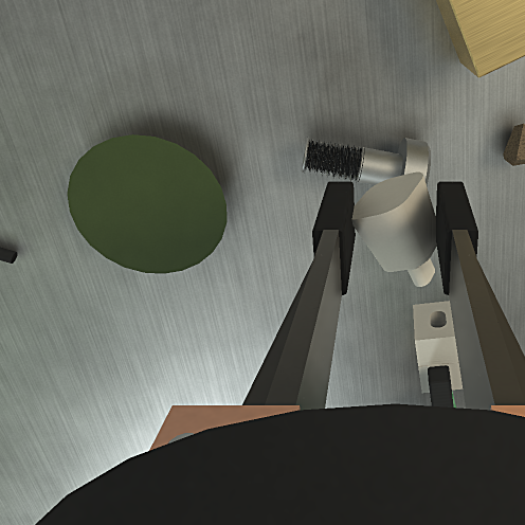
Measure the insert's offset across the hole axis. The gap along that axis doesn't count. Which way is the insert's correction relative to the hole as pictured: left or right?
Right
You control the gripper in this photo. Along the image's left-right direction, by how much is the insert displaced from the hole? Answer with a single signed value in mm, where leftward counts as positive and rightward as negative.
+2.6 mm
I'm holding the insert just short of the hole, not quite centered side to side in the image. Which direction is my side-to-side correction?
Rightward.
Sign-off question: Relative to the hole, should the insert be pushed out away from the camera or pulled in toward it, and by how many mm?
Out away from the camera, 16.9 mm
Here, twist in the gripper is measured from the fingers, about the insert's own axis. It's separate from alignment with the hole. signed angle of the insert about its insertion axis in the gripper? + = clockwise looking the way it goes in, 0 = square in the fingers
+24°
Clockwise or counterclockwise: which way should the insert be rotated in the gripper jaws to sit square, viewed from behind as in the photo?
Counterclockwise
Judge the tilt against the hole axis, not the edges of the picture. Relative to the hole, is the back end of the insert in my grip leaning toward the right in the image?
No
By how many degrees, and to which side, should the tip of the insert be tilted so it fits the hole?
16° to the left
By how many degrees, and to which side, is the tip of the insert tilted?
16° to the right
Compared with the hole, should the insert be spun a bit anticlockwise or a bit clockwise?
anticlockwise
